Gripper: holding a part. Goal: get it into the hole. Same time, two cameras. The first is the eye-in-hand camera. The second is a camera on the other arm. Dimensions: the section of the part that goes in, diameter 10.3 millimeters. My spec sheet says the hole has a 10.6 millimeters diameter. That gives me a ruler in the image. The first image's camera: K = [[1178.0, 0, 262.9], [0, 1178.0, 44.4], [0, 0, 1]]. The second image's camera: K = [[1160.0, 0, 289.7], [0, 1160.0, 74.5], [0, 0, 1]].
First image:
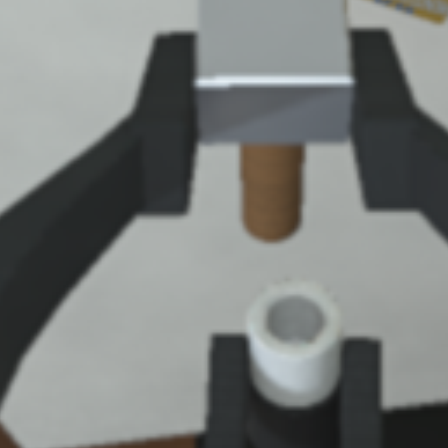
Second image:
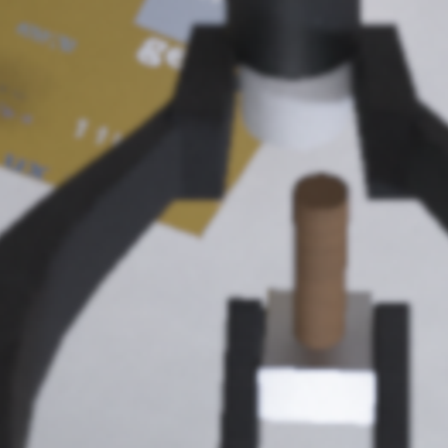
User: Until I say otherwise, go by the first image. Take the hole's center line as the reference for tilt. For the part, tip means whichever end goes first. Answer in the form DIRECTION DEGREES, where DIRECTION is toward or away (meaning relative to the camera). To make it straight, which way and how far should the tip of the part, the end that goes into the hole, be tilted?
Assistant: toward 7
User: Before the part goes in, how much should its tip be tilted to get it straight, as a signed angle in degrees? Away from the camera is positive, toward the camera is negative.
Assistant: -7°
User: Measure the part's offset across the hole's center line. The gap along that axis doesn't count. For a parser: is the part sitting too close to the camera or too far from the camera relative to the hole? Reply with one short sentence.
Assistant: It is too far from the camera.
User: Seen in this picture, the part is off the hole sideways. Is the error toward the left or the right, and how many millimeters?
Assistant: Toward the left, 3.9 mm
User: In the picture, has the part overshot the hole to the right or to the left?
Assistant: It has overshot to the left.
